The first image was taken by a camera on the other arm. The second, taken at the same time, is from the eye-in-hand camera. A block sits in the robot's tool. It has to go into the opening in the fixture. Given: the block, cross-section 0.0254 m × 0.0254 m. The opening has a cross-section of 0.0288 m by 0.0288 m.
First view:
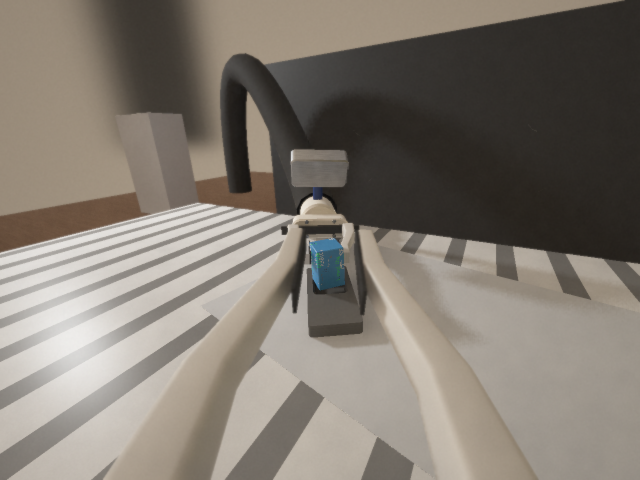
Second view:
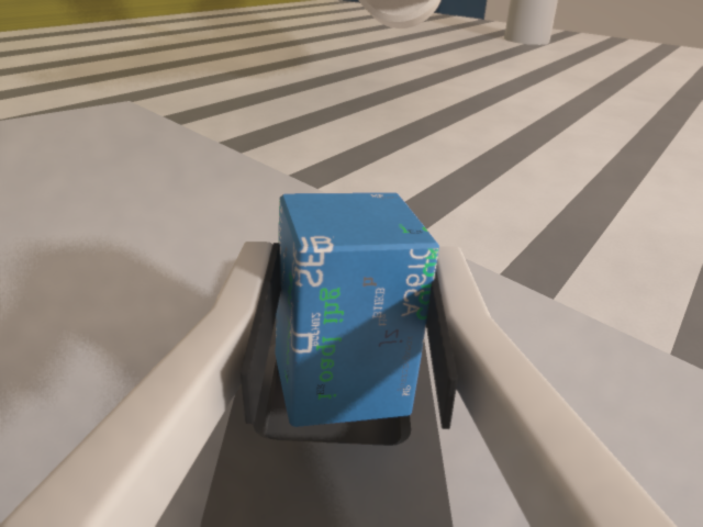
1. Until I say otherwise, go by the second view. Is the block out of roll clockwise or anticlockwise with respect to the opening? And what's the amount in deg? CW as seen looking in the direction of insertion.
13.9° anticlockwise

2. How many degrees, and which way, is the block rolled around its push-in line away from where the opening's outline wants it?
13.9° counterclockwise.

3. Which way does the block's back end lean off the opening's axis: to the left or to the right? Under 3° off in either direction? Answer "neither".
neither

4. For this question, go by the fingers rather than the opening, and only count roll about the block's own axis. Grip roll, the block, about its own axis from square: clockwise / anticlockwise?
anticlockwise

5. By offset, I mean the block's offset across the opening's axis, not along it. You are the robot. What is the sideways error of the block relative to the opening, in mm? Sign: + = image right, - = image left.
+1.1 mm

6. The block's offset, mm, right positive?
1.1 mm

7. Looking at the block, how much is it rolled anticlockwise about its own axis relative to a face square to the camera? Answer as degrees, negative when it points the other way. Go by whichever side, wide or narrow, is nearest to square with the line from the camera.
15.7

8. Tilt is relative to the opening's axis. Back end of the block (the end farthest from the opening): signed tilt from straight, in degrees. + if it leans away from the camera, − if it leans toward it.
2.1°

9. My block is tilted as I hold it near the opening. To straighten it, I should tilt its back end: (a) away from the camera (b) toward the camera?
b

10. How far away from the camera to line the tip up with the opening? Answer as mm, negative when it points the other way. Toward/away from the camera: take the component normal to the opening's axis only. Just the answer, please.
1.6

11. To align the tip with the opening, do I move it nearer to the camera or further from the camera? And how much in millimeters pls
1.6 mm further
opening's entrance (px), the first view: [329, 284]
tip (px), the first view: [328, 281]
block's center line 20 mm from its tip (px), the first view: [327, 263]
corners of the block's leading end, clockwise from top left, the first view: [313, 278], [335, 273], [344, 284], [320, 290]
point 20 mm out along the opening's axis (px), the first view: [329, 266]
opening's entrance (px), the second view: [334, 387]
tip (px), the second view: [339, 383]
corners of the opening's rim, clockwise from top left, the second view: [277, 344], [395, 350], [403, 439], [260, 432]
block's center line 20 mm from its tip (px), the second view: [346, 305]
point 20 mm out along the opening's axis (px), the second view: [338, 313]
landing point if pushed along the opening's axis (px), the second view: [339, 392]
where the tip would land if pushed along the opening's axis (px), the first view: [328, 284]

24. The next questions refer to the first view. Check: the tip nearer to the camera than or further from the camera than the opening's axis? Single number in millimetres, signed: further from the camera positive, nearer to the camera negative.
1.5

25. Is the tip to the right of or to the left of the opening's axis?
left

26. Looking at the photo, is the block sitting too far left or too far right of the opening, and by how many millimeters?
Too far left, 1.2 mm
